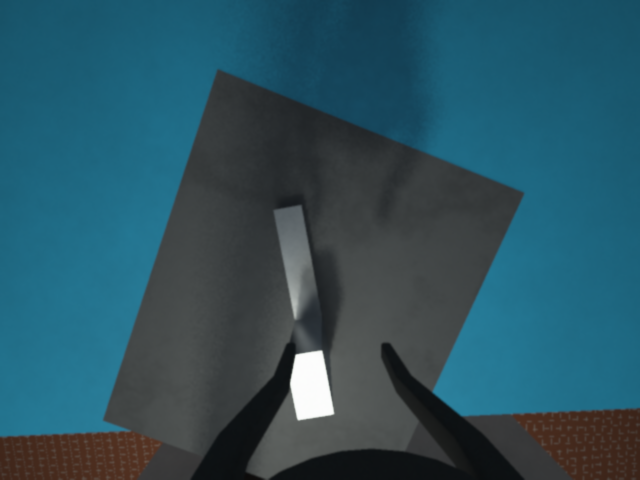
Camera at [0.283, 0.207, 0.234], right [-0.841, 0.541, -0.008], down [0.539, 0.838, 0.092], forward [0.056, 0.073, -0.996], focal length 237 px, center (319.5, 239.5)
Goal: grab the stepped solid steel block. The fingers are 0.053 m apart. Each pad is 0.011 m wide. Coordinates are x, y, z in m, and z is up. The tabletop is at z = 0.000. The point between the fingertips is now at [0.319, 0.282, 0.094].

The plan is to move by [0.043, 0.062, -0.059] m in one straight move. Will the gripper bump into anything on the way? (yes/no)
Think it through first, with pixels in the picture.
Path of the gripper's tip: [338, 350] to [330, 393]
Height above the table: 0.094 m to 0.035 m
After 0.033 m, a finger hits the stepped solid steel block at [297, 376].
Answer: yes

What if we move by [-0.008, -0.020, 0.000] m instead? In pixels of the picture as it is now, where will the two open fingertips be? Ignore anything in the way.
[289, 318] and [375, 318]

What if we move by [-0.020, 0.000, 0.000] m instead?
[323, 334] and [409, 334]

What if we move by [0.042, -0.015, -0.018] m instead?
[238, 350] and [313, 350]

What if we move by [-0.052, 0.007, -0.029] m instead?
[364, 300] and [436, 300]
